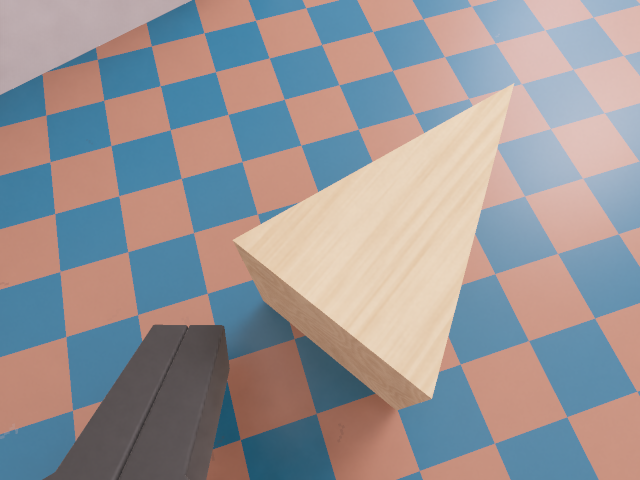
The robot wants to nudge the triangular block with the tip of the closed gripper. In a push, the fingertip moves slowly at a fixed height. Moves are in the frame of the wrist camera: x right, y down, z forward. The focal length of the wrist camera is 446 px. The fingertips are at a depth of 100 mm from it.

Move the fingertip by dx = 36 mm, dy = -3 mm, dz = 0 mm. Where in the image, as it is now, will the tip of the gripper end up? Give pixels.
(350, 333)

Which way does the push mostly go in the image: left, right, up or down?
right

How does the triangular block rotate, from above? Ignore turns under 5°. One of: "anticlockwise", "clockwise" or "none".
anticlockwise
